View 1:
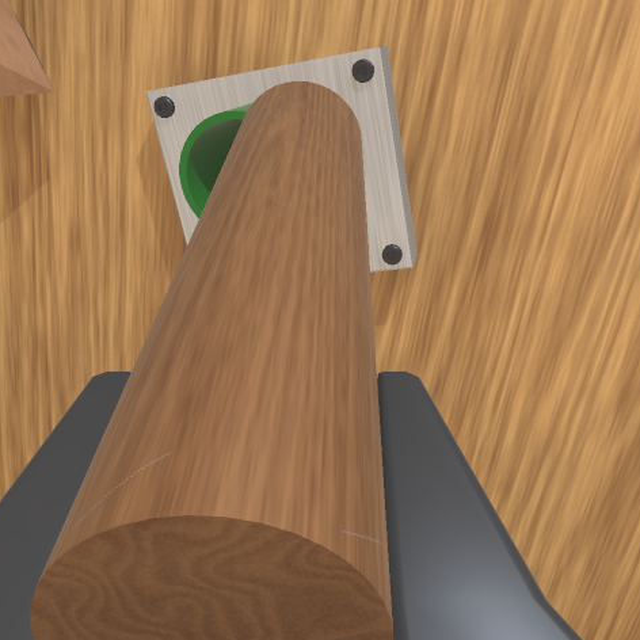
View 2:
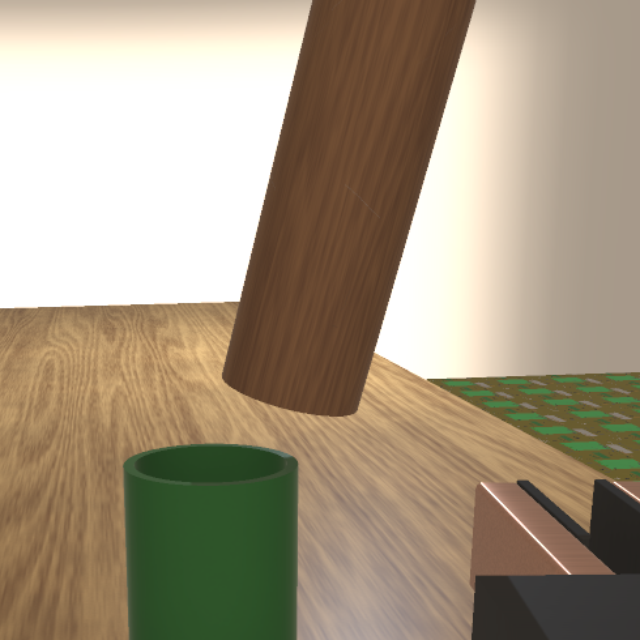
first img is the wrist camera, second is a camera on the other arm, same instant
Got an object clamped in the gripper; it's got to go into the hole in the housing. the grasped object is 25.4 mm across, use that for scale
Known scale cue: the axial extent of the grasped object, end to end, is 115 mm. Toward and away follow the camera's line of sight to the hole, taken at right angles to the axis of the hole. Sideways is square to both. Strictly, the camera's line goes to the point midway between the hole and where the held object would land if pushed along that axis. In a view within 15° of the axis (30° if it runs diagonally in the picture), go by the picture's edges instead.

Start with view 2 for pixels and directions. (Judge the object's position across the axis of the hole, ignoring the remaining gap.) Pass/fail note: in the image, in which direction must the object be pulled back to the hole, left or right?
Left

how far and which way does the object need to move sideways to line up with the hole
14 mm left

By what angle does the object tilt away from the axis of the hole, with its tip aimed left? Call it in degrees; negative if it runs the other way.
14

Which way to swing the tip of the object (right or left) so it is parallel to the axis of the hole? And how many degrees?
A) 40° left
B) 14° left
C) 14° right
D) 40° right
C

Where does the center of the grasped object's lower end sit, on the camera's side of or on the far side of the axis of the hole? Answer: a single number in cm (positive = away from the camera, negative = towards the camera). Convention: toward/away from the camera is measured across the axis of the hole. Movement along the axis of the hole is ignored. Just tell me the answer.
1.5

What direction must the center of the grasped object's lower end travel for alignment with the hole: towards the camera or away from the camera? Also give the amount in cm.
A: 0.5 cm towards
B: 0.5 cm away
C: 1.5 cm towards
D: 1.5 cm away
C

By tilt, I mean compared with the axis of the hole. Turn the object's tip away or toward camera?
toward

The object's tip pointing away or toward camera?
away
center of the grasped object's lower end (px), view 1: (301, 143)
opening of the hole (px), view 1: (239, 178)
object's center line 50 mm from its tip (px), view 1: (283, 247)
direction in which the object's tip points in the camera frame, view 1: [0.00, -0.53, 0.85]
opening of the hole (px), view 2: (210, 462)
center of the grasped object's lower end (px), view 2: (289, 391)
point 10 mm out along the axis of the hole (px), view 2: (209, 405)
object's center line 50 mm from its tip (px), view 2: (364, 108)
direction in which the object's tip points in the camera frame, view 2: [-0.21, 0.92, 0.33]
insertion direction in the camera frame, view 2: [0.02, 0.97, 0.24]
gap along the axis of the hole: 1.0 cm
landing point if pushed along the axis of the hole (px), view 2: (289, 443)
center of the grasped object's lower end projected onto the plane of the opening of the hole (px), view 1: (312, 137)
